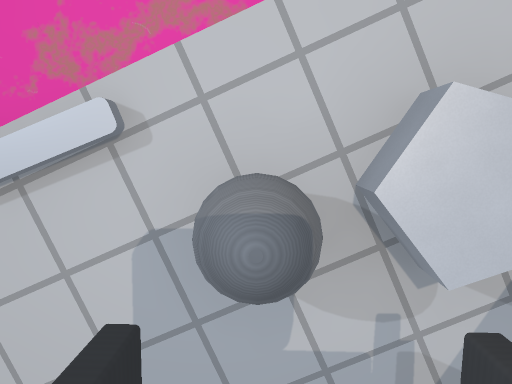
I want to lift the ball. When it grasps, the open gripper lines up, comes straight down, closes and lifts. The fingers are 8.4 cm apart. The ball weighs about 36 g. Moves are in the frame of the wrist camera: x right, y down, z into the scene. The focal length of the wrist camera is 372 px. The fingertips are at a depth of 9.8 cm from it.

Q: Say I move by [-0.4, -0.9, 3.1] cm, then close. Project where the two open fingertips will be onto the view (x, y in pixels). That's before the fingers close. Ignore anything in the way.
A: [157, 292] and [399, 298]

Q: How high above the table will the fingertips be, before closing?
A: 3.8 cm

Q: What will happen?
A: It slips out of the fingers as they lift.

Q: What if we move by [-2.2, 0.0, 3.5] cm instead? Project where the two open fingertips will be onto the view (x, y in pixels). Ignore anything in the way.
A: [109, 316] and [344, 322]

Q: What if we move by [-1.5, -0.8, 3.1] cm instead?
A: [125, 297] and [367, 302]
